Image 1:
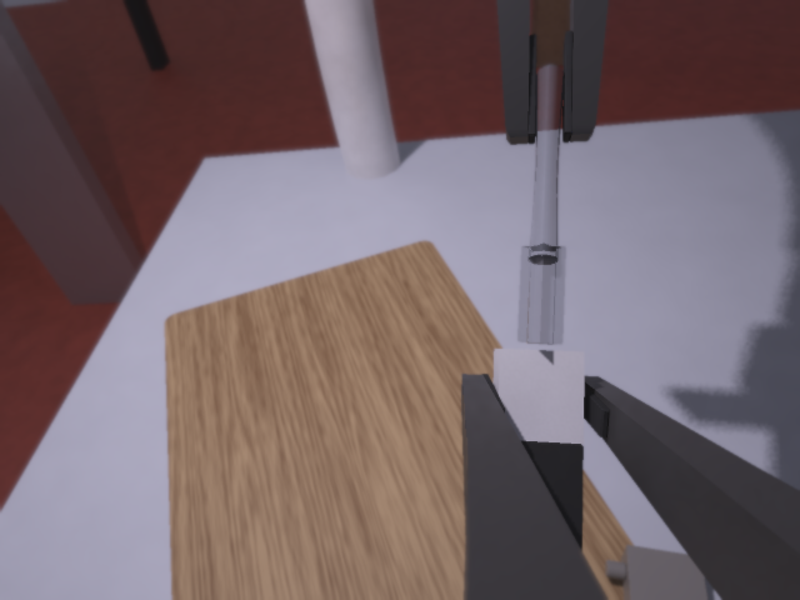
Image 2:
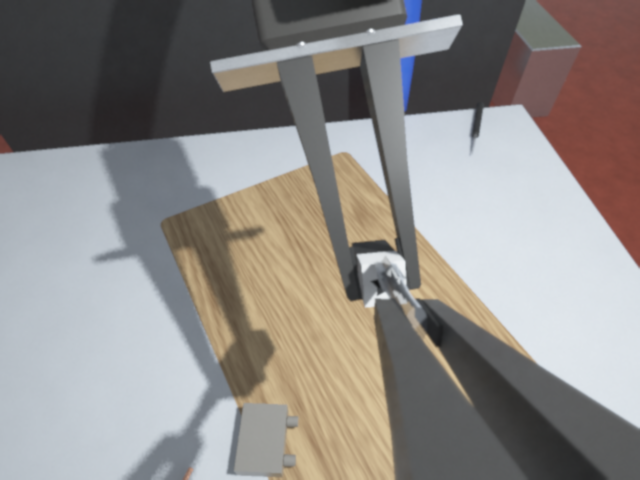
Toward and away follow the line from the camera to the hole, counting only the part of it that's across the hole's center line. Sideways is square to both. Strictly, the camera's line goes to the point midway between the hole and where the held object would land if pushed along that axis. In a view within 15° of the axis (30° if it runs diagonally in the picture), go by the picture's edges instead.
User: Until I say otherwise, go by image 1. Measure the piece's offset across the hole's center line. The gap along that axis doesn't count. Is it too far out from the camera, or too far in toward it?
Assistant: Too far in toward the camera, 9.0 mm.
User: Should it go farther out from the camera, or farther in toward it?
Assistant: Farther out from the camera, 9.0 mm.
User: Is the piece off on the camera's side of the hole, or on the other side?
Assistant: the camera's side
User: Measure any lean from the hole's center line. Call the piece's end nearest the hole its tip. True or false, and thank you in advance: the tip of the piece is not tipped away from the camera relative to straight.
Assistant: True
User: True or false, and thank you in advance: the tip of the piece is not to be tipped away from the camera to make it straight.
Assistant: False
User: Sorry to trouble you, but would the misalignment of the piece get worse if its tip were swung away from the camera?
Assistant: No
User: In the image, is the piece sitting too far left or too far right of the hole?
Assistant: Right
